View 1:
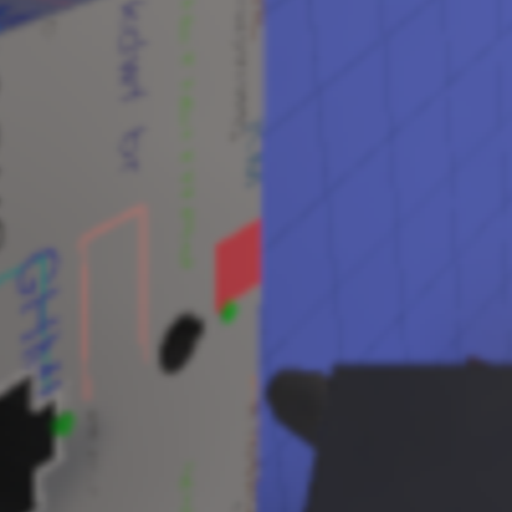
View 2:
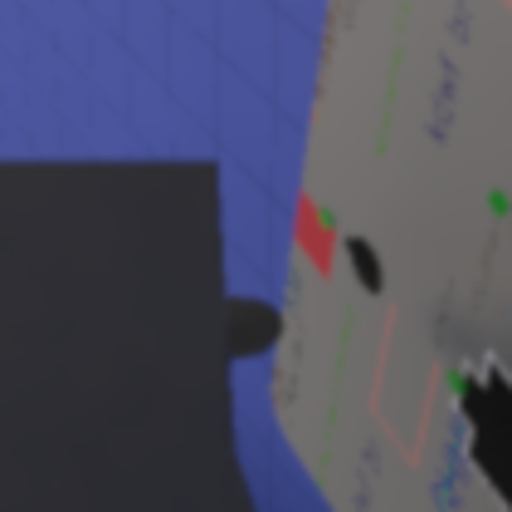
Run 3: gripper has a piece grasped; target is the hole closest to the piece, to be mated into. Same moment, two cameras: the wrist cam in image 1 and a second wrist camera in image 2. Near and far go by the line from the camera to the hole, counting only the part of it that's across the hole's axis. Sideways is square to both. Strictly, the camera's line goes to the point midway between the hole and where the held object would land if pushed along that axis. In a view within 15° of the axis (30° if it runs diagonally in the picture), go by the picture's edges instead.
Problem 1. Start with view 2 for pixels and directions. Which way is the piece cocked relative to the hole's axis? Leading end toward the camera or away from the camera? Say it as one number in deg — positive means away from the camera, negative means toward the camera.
15
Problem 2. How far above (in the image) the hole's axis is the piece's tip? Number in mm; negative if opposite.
-1.6
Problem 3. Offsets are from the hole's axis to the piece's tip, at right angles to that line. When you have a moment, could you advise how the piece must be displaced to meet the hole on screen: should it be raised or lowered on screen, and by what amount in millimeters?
Raised, 1.6 mm
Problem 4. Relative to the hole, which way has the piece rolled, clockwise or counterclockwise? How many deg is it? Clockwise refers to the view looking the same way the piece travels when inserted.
3° counterclockwise
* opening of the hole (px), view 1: (179, 343)
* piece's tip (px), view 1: (274, 381)
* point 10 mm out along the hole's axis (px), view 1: (279, 380)
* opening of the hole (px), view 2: (366, 265)
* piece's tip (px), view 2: (274, 322)
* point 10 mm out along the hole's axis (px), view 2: (271, 303)
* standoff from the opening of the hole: 10.5 mm
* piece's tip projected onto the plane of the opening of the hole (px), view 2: (373, 282)
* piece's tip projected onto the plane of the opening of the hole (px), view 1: (168, 342)
